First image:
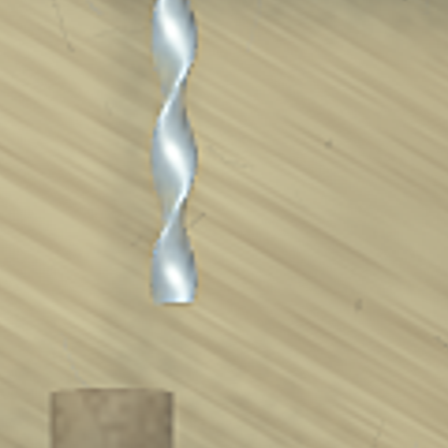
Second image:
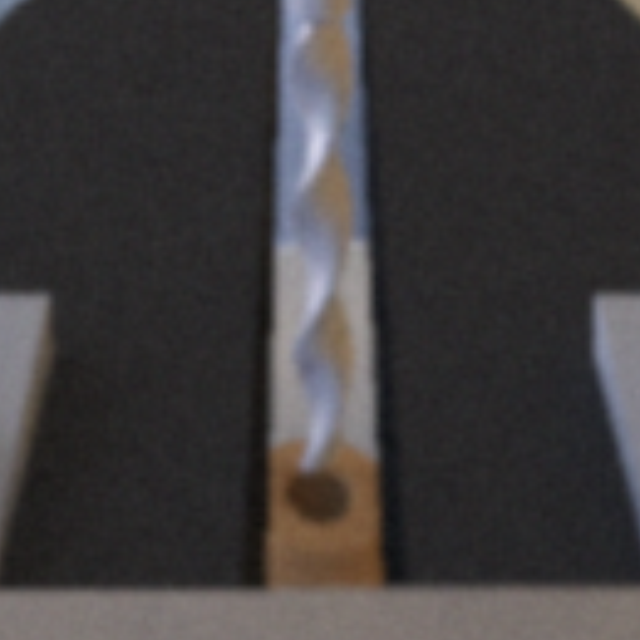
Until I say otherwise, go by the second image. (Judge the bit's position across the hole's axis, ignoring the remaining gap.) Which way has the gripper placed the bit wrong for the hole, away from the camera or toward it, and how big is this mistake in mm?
Toward the camera, 7.0 mm.
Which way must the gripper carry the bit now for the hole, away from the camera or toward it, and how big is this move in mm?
Away from the camera, 7.0 mm.
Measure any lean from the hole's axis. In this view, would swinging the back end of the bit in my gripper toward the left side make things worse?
Yes
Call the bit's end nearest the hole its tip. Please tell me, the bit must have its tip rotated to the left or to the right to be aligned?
To the left.
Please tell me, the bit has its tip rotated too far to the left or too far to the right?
Too far to the right.
